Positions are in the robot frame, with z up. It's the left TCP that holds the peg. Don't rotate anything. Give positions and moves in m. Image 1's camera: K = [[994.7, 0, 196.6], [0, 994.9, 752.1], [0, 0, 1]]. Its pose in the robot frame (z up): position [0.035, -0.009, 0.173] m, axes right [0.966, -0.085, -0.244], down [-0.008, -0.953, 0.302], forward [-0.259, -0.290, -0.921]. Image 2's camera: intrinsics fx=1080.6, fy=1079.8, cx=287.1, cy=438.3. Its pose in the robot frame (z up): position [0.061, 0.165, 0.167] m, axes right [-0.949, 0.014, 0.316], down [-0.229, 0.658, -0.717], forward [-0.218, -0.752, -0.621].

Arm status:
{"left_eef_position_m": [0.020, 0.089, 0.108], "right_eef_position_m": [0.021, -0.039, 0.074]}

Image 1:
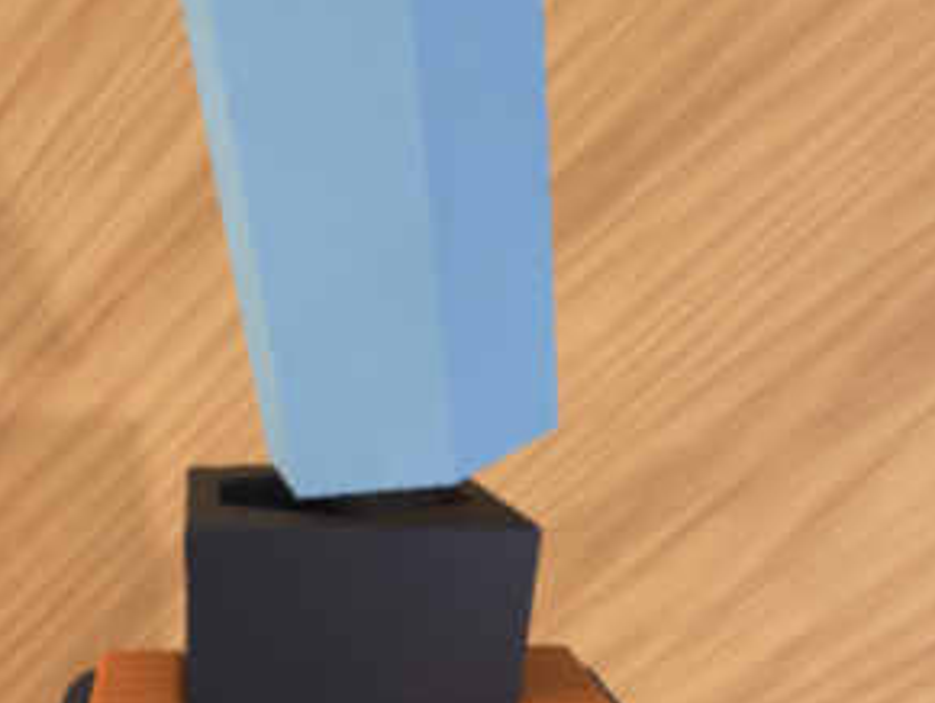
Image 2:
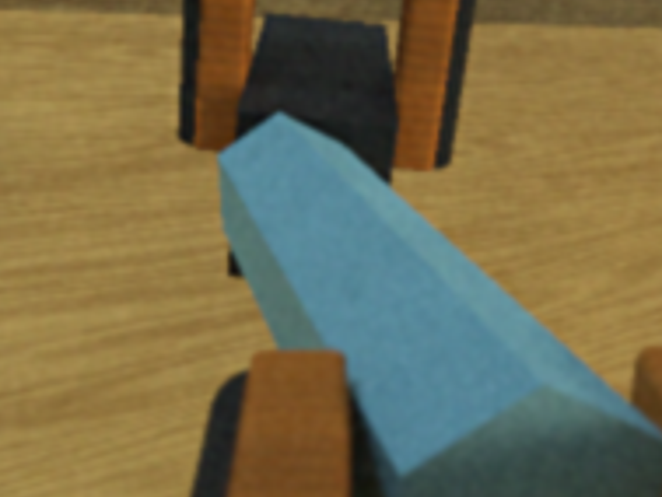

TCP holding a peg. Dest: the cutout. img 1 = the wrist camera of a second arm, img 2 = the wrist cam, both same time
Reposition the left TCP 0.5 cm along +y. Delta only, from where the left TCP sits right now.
[0.000, 0.005, 0.000]
